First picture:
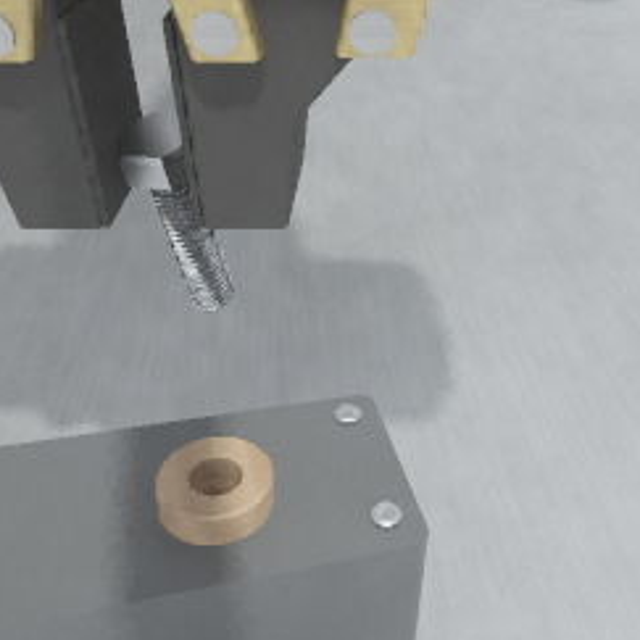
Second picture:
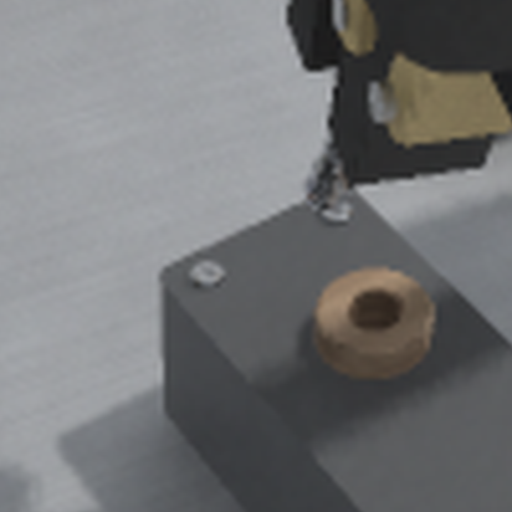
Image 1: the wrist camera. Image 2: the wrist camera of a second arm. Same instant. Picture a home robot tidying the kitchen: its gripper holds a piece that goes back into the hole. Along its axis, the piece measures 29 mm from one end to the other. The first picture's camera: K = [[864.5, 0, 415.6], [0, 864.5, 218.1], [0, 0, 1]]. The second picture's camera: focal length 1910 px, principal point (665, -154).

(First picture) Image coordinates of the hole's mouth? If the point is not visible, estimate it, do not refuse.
(215, 474)
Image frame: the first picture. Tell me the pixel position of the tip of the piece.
(214, 296)
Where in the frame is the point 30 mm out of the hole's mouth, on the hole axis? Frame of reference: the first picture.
(209, 297)
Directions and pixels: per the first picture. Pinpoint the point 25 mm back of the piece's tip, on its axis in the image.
(165, 158)
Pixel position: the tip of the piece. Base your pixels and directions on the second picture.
(323, 196)
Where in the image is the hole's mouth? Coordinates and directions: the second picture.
(374, 308)
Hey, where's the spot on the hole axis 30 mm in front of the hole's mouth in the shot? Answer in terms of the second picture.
(382, 147)
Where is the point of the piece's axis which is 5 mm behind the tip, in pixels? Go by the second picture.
(336, 170)
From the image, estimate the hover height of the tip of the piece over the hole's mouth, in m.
0.0247 m
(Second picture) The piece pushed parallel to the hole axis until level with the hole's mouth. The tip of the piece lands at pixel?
(319, 328)
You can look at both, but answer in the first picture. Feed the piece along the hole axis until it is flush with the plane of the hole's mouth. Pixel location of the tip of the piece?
(218, 434)
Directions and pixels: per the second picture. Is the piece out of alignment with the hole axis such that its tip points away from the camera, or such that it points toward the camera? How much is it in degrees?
Away, 3°
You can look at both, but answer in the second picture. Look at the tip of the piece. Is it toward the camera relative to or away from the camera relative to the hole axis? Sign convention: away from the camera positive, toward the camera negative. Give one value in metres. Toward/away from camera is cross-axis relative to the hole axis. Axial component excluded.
-0.0038
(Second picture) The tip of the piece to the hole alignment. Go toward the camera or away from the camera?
Away
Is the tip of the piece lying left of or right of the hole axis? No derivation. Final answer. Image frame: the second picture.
Left
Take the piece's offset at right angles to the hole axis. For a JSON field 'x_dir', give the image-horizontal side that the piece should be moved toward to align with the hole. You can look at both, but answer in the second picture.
right
